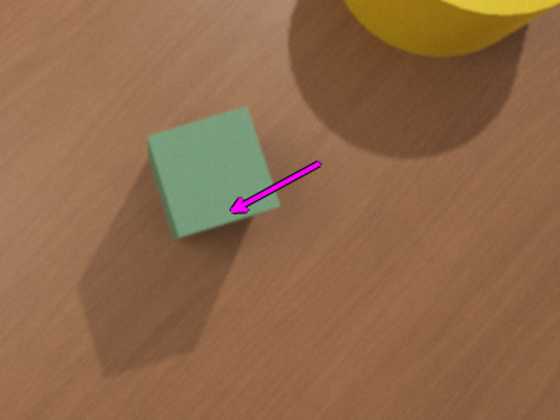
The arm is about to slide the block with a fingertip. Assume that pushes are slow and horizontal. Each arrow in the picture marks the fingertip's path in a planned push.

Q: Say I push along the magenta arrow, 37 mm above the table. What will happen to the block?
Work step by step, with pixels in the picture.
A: The push goes from (318, 163) to (233, 210).
In the picture, it goes mostly left.
The center of mass is at (206, 179).
The push's line passes below the center of mass.
Pushing left, below the center of mass, turns it clockwise.
Answer: It slides, and turns clockwise by about 25° (seen from above).
